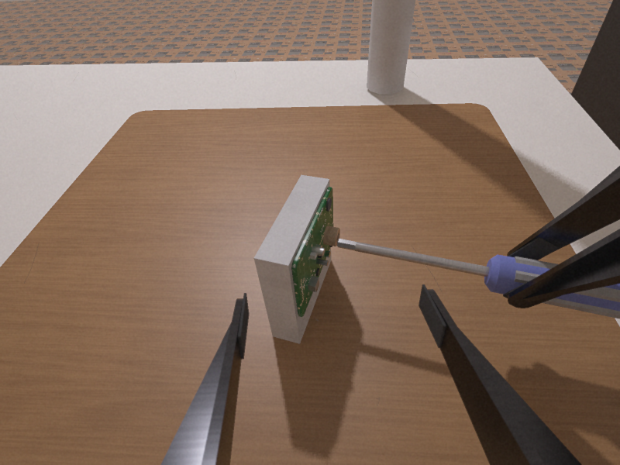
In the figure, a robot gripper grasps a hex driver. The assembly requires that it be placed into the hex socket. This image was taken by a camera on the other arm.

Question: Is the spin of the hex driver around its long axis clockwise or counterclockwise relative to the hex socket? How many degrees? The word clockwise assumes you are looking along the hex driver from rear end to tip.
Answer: Hard to tell from this view: probably between 28° clockwise and 21° counterclockwise. I'd look again from closer, or from another side.
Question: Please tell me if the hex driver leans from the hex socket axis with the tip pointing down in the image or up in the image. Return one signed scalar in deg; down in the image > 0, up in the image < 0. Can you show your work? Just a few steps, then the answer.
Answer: Tip at x=338, y=242
50 mm back along its center line: x=431, y=261
If it were straight, that would be at x=431, y=260
The difference has a component of 0.1 px down in the image
At about 1.93 px/mm, that's 0.1 / 1.93 = 0.1 mm
Its rear end leans asin(0.1 / 50) = 0° that way
Final answer: 0
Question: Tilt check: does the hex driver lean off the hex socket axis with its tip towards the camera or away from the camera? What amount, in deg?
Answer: 0°
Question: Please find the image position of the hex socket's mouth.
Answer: x=338, y=237
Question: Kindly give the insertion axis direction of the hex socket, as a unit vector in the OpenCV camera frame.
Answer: [-0.95, -0.18, 0.26]
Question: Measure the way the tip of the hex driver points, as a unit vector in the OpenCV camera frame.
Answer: [-0.95, -0.18, 0.25]
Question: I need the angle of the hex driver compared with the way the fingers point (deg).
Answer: 65°
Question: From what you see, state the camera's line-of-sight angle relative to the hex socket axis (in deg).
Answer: 79°
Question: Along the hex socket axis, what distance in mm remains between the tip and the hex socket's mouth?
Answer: 2.2 mm
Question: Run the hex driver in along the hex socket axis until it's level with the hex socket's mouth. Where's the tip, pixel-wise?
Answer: x=334, y=242
